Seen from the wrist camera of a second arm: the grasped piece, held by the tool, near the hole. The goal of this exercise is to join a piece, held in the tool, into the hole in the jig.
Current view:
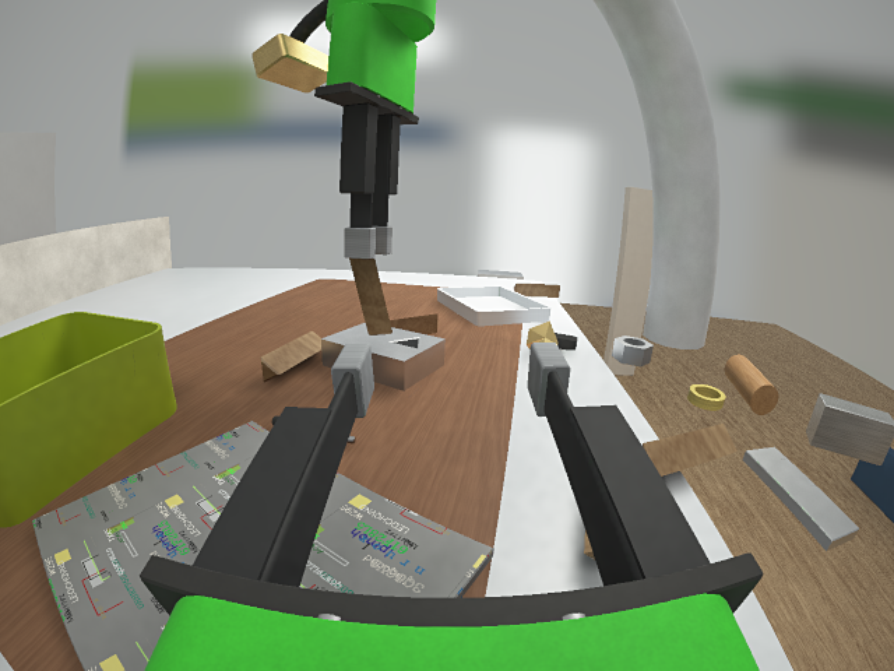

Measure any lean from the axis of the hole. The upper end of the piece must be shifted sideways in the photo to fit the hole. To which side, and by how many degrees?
Right, 14°

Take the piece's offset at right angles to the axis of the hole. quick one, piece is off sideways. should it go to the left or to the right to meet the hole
to the right

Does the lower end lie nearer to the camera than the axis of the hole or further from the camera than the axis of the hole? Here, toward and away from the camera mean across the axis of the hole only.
Nearer

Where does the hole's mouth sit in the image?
[408, 342]

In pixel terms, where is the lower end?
[384, 332]

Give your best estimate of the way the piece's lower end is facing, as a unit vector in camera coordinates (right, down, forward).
[0.19, 0.93, 0.31]

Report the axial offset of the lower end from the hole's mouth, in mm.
10.7

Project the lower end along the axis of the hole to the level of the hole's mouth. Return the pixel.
[384, 346]

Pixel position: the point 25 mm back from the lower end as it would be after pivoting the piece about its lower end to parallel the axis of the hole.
[384, 298]
